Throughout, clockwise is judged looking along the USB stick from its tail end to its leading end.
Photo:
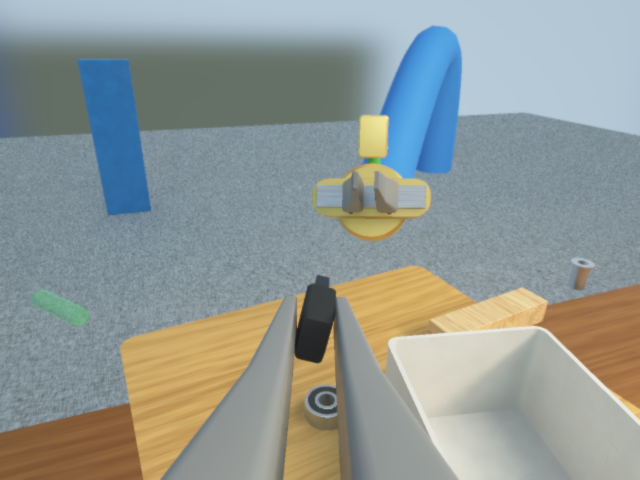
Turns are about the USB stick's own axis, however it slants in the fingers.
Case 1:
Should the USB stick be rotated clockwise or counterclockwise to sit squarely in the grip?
Counterclockwise
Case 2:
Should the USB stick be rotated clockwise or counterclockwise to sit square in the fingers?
Counterclockwise
